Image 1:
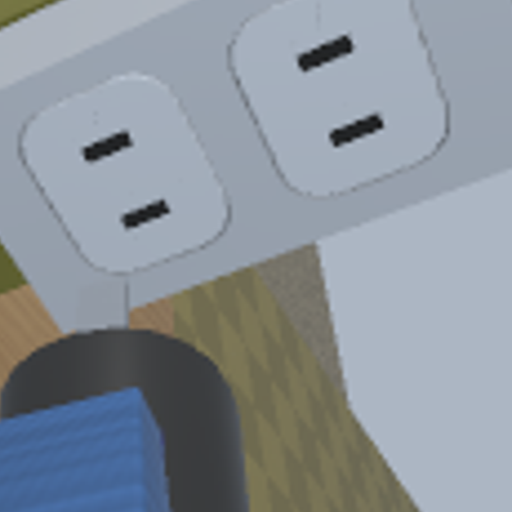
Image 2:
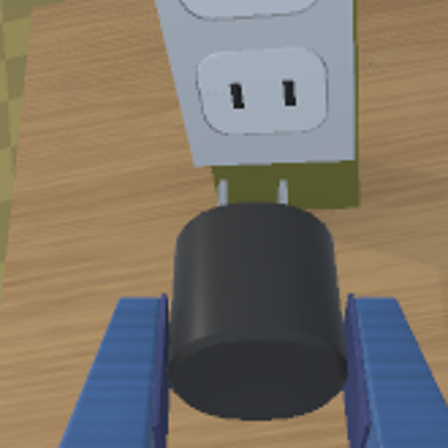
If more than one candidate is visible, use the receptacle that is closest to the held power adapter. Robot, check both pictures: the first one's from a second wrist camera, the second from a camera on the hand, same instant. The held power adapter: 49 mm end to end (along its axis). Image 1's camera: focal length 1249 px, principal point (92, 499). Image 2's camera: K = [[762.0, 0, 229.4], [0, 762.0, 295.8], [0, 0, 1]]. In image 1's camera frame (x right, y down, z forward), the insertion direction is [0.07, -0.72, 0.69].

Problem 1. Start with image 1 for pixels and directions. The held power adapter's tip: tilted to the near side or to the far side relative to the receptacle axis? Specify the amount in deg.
4° to the near side

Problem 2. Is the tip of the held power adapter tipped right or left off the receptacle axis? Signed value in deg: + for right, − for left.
-4

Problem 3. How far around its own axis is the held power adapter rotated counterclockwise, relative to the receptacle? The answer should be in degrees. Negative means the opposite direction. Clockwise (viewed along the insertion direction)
-8

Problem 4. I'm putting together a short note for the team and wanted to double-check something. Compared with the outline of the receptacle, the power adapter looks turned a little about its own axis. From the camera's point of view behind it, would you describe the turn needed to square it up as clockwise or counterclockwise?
Counterclockwise

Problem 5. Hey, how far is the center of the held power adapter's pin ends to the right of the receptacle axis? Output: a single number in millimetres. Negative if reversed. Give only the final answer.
0.7
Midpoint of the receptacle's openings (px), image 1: (126, 181)
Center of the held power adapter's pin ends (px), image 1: (118, 319)
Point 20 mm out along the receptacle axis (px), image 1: (118, 261)
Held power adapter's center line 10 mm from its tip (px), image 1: (119, 374)
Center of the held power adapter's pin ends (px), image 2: (252, 190)
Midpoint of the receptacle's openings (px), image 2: (263, 94)
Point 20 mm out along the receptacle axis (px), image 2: (257, 151)
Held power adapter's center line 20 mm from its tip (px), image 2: (254, 259)
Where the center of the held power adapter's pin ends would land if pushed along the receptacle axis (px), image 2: (262, 92)
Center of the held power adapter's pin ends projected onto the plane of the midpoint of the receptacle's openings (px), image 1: (130, 180)
